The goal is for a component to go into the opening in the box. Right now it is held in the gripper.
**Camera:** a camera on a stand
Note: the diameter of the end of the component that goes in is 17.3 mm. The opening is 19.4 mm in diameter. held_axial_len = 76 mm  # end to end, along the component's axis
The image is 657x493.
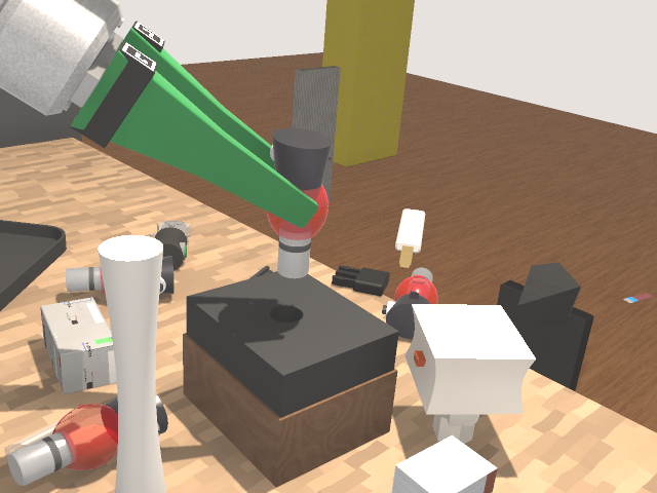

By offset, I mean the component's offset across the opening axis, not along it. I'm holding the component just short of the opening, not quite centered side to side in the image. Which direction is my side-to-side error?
Rightward.
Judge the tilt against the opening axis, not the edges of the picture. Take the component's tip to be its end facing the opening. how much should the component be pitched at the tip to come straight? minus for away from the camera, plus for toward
+2.5°
